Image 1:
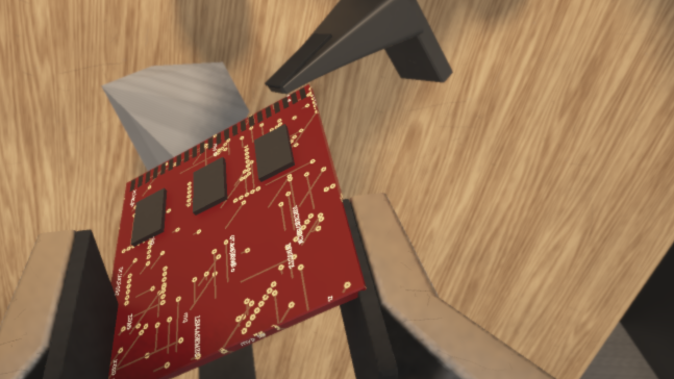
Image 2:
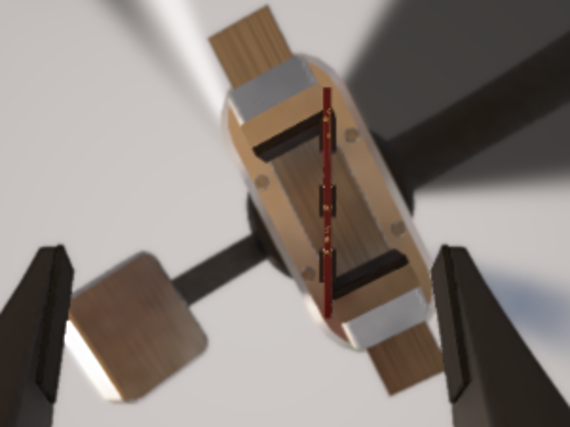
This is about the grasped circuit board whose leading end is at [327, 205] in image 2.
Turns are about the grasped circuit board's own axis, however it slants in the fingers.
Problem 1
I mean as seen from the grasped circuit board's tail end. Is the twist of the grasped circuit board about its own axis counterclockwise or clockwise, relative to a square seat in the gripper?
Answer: Counterclockwise
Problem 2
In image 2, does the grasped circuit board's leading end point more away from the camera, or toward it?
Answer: Toward
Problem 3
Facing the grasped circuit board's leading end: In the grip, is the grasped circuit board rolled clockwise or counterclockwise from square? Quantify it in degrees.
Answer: 26.5° clockwise
